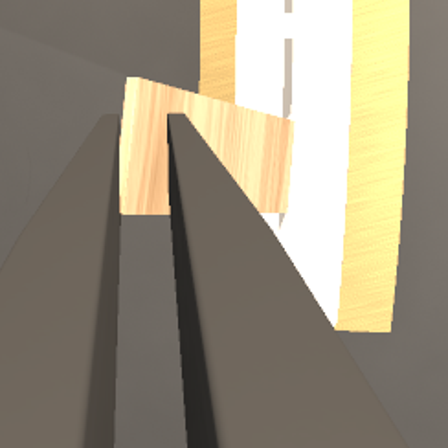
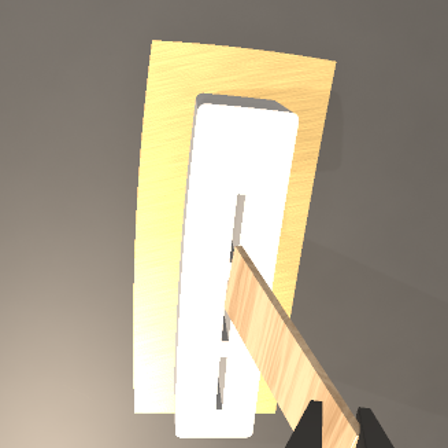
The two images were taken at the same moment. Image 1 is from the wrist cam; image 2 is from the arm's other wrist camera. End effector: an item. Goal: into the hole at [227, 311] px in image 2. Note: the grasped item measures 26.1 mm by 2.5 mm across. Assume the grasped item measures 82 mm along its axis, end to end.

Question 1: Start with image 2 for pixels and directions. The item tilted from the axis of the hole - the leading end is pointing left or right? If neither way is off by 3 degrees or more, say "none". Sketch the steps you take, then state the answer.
Leading end at [232, 277]
50 mm back along its center line: [293, 378]
If it were straight, that would be at [248, 350]
The difference has a component of 40.5 px right
At about 3.57 px/mm, that's 40.5 / 3.57 = 11.3 mm
Its rear end leans asin(11.3 / 50) = 13° that way, so its leading end points left
Answer: Left
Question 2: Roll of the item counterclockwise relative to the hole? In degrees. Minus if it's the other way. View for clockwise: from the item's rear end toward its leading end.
0
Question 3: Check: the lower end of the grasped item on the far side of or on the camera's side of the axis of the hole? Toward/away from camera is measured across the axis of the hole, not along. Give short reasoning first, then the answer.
Leading end at [232, 277], hole at [227, 311]
Gap along the axis ≈ 17.9 mm
Pushed straight in, it lands at [228, 258]
Its miss has a component of 52.4 px towards the camera
Scale that way ≈ 2.37 px/mm
Offset = 52.4 / 2.37 = 22.1 mm
Answer: Camera's side
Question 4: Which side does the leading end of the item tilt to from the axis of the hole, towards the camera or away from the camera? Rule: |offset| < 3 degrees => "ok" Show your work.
Leading end at [232, 277]
50 mm back along its center line: [293, 378]
If it were straight, that would be at [248, 350]
The difference has a component of 43.2 px away from the camera
At about 3.0 px/mm, that's 43.2 / 3.0 = 14.4 mm
Its rear end leans asin(14.4 / 50) = 17° that way, so its leading end points towards the camera
Answer: Towards
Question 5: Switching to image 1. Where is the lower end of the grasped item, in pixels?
[287, 166]
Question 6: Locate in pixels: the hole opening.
[288, 82]
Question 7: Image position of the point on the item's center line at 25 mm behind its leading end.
[251, 162]
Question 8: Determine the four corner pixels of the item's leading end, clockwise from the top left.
[287, 120], [295, 121], [287, 212], [279, 211]
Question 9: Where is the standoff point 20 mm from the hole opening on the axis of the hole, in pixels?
[281, 88]
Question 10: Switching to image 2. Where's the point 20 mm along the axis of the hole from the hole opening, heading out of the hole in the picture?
[232, 336]
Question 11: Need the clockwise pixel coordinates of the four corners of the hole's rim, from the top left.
[227, 280], [235, 280], [228, 341], [221, 341]
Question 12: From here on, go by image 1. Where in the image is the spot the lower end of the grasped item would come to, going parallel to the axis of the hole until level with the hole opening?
[292, 155]
